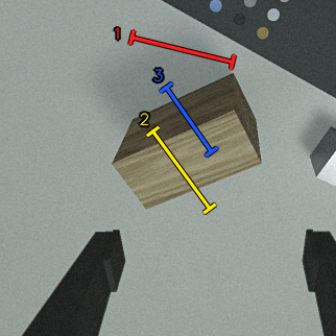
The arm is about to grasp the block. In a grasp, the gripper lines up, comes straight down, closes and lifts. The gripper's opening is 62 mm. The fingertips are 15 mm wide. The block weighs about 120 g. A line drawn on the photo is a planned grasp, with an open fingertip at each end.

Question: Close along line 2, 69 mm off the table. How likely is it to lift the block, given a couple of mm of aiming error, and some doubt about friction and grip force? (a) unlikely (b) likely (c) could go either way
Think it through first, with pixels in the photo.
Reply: Open fingertips: (152, 131) and (209, 208)
Way in: clear.
Between the pads: nothing. They close 8 mm short of it.
Answer: a
